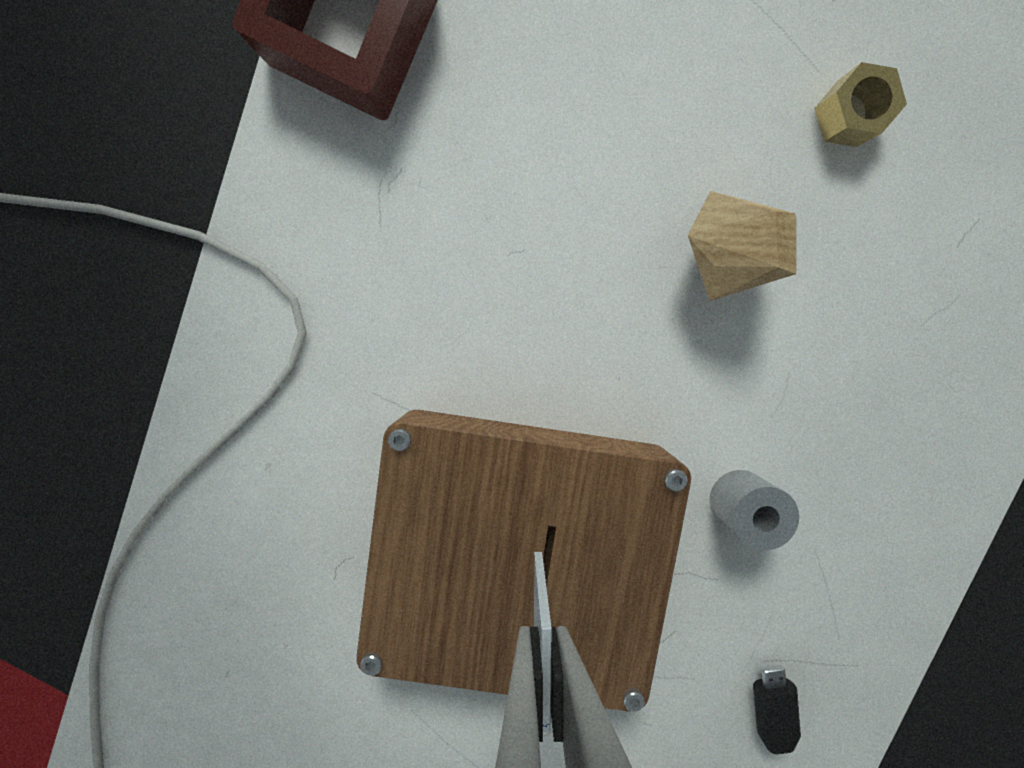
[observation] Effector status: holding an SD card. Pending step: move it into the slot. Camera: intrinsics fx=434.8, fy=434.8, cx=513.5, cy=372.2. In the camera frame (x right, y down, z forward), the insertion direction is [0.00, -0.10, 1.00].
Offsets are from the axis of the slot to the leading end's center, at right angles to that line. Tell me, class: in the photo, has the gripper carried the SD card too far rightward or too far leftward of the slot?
It has carried it too far leftward.
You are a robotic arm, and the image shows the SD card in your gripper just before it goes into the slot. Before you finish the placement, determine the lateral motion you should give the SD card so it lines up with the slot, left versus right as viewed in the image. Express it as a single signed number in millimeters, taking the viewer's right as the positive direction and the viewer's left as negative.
+3.4 mm
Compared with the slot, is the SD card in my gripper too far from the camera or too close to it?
It's too far from the camera.
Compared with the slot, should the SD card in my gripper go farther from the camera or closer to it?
It should go closer to the camera.
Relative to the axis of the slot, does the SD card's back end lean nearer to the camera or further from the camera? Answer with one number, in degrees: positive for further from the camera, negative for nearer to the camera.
0
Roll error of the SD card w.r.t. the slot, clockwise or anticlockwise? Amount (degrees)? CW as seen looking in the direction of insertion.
anticlockwise, 8°
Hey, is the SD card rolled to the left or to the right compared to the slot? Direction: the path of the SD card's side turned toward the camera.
left
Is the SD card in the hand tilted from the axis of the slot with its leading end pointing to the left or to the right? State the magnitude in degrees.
0°
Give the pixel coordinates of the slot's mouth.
[546, 563]
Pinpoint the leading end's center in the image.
[537, 591]
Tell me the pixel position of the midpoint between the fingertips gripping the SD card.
[542, 653]
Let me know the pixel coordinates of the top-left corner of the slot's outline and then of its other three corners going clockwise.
[548, 525], [556, 526], [544, 600], [536, 599]
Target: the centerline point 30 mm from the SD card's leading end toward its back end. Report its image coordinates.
[545, 673]
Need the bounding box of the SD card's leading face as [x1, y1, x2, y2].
[534, 551, 541, 630]
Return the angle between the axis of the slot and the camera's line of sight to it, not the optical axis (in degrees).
29°
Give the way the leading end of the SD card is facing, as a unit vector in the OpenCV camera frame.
[0.00, -0.10, 1.00]
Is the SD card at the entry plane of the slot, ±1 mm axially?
no
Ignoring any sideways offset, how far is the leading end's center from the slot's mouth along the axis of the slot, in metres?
0.0120 m
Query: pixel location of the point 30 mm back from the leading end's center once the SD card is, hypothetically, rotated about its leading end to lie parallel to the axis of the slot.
[545, 673]
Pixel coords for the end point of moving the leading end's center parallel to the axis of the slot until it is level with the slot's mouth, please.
[535, 568]
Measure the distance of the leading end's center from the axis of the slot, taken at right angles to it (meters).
0.0037 m
